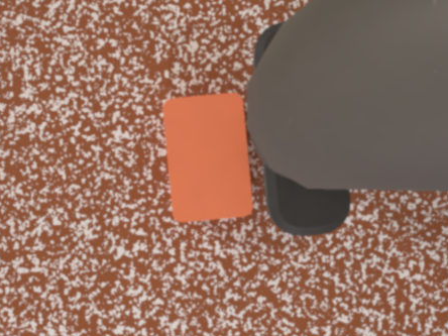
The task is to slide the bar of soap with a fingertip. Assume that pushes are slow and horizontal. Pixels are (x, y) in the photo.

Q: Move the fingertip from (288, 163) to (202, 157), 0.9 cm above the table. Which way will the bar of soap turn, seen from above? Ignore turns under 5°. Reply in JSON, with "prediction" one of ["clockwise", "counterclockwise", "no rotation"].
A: {"prediction": "no rotation"}
